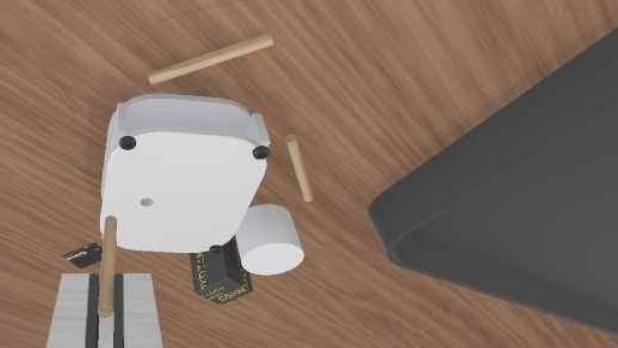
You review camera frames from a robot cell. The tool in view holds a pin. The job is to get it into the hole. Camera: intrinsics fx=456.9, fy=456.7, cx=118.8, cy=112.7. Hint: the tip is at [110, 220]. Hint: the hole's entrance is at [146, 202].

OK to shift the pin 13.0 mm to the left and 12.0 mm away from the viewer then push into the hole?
No. That move goes the wrong way. Tilt the pin's rear end 23° away from the viewer, pivoting on its tip. Shift the pin 13.0 mm to the right and 12.0 mm away from the viewer. Then push it straight in.
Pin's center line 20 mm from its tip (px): [108, 258]
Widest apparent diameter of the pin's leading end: 12 px
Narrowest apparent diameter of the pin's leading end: 10 px
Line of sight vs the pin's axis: 32°
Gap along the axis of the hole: 16.3 mm
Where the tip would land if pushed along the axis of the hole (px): [111, 183]
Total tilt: 23°
